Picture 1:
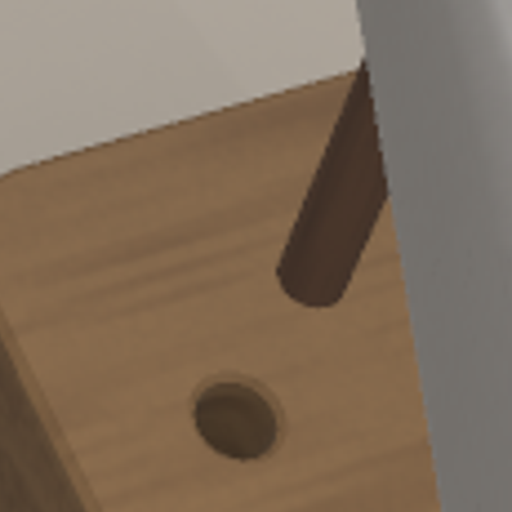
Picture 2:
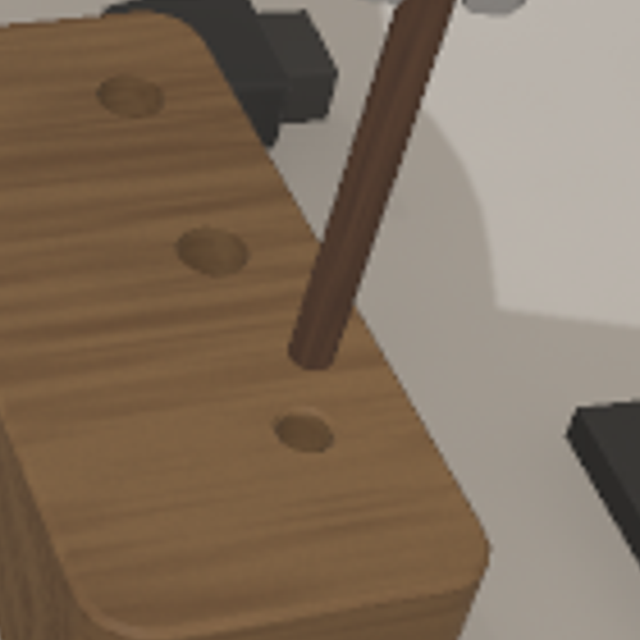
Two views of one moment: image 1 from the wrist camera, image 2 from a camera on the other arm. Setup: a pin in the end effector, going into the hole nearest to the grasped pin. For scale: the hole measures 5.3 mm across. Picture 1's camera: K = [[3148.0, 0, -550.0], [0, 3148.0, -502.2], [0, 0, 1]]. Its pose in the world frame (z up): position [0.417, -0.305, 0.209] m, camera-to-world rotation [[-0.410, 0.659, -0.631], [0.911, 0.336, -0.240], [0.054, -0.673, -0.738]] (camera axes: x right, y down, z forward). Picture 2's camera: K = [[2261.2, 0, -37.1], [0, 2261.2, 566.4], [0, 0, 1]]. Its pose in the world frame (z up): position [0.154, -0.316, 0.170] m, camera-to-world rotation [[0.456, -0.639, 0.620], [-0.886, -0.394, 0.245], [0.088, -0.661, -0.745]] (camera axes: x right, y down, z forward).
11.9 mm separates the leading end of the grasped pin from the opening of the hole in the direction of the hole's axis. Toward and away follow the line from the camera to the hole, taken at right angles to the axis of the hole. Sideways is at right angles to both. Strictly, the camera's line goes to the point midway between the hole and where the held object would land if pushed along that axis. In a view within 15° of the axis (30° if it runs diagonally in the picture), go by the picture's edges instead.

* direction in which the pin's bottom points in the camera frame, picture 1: [-0.03, 0.70, 0.72]
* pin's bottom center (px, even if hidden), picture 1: (309, 281)
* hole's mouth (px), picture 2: (306, 428)
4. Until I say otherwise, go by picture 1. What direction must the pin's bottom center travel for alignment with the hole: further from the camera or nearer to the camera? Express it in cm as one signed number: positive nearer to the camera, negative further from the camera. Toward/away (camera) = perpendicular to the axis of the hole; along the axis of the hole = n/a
0.39
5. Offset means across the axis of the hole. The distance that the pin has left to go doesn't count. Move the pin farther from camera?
No
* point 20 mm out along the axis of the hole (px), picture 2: (352, 266)
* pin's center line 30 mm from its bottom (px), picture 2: (398, 86)
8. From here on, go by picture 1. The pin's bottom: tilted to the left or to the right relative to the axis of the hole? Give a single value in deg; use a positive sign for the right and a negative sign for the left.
2
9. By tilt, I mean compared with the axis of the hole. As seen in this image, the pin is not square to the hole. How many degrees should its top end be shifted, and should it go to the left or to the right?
2 degrees, to the right
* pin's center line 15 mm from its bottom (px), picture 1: (366, 148)
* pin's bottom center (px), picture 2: (310, 357)
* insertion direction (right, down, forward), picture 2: [-0.09, 0.66, 0.75]
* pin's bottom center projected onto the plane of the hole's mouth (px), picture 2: (284, 451)
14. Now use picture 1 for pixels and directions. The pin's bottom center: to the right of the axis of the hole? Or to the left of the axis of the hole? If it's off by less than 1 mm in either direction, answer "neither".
neither
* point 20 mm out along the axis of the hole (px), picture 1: (318, 262)
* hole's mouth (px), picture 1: (237, 417)
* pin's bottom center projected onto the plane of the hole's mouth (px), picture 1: (263, 371)
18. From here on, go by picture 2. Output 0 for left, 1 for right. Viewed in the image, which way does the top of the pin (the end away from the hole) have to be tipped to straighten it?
0
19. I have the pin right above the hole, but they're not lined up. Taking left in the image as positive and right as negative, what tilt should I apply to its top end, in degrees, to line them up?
2°
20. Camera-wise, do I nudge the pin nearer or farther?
farther
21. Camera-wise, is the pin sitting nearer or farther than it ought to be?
nearer
